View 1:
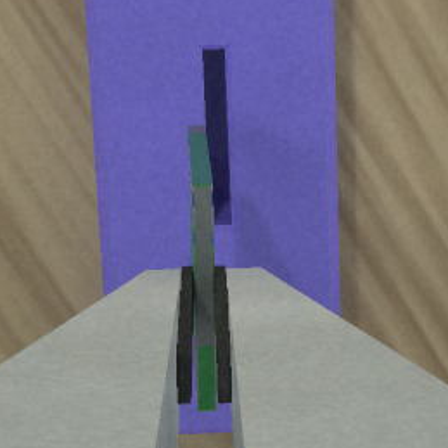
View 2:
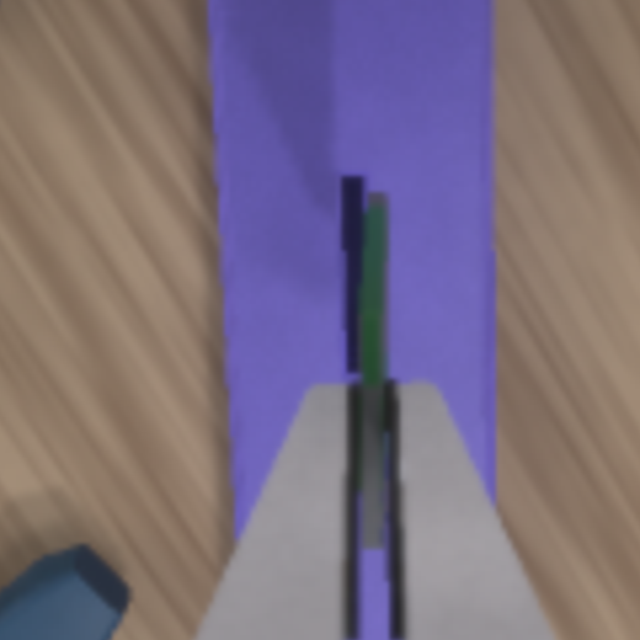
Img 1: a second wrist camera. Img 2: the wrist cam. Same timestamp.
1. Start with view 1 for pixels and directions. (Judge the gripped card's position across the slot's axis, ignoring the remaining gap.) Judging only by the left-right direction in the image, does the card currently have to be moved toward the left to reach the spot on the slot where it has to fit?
No
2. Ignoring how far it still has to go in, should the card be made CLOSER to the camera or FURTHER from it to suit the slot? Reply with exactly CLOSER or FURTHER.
CLOSER
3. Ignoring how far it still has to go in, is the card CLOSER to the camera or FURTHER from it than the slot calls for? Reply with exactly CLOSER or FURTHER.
FURTHER
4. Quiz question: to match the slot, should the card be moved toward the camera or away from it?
Toward it
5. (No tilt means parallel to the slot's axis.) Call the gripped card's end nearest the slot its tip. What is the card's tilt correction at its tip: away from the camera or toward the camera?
The tip needs 5.8° toward the camera.
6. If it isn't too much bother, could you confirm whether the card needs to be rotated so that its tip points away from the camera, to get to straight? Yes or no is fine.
No
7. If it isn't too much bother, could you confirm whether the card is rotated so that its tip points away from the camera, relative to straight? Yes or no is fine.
Yes
